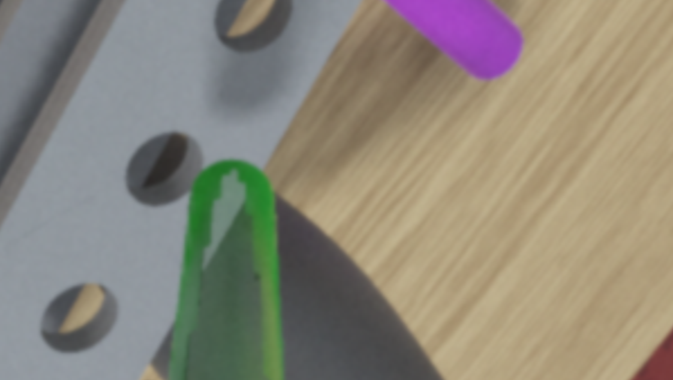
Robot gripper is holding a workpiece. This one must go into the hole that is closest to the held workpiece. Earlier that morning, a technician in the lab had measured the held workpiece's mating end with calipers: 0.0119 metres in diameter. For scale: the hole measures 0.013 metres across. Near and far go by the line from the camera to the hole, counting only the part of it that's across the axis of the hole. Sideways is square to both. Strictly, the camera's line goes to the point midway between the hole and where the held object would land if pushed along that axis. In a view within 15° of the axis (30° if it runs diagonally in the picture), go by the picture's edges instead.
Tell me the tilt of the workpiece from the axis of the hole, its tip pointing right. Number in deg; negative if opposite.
11

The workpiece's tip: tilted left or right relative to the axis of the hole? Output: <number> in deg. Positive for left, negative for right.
-11
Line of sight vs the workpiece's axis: 15°
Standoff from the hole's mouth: 23 mm
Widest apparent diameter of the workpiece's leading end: 76 px
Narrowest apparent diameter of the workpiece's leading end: 73 px
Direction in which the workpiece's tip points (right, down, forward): [0.01, -0.22, 0.97]

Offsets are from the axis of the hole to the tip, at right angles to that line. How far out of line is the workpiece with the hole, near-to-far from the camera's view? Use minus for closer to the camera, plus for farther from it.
-6 mm
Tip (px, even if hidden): [231, 198]

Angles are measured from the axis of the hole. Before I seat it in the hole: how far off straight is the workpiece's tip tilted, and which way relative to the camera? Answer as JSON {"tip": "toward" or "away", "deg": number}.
{"tip": "away", "deg": 29}
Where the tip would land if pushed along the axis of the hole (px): [167, 123]
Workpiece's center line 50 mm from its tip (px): [228, 314]
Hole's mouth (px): [164, 169]
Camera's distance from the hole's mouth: 28.2 cm
